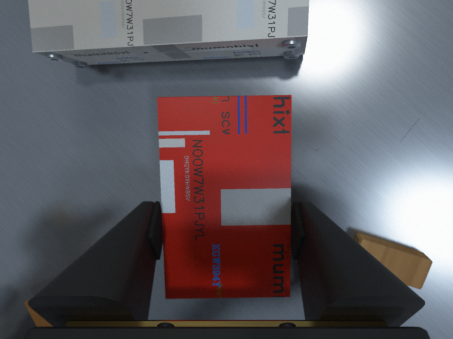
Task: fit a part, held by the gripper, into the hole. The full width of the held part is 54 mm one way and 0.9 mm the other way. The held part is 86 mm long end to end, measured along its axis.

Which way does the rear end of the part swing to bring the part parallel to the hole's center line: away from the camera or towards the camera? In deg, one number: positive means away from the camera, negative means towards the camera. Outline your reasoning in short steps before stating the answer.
If it were straight, the part would be seen about 84° from end-on
It's seen about 82° from end-on
Its rear end leans 84 - 82 = 2° towards the camera, so its tip points away from the camera
=> 2
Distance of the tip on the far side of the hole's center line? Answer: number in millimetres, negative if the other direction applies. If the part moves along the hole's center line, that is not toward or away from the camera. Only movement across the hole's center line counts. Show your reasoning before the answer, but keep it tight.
Tip at (224, 96), hole at (183, 51)
Gap along the axis ≈ 18.2 mm
Pushed straight in, it lands at (224, 48)
Its miss has a component of 3.3 px towards the camera
Scale that way ≈ 0.63 px/mm
Offset = 3.3 / 0.63 = 5.2 mm
=> -5.2
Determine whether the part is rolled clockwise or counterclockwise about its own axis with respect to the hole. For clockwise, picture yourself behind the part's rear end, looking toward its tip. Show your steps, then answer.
Across its tip, its midline runs from (160, 97) to (287, 95)
Matched to the hole, that would run from (165, 98) to (289, 93)
So it's rolled about 12° clockwise
=> clockwise
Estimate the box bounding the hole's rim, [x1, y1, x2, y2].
[122, 47, 250, 55]
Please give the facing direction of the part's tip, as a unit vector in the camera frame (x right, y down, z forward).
[-0.02, -0.99, -0.11]
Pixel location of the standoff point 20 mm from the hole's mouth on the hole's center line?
(184, 101)
